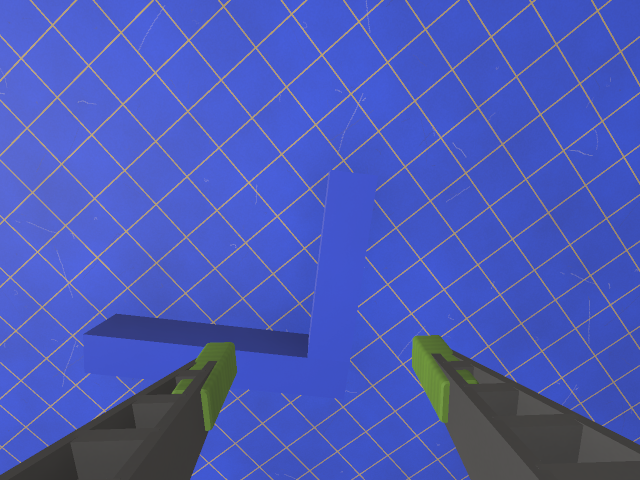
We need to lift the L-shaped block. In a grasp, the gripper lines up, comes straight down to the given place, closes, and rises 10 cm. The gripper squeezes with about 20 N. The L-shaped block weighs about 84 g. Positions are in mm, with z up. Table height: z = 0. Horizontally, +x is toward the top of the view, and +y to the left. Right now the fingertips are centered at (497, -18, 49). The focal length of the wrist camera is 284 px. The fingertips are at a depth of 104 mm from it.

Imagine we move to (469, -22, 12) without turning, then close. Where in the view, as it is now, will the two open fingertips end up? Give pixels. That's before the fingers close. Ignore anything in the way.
(266, 365) and (391, 361)

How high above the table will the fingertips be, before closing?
12 mm

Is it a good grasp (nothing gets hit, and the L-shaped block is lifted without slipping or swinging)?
No
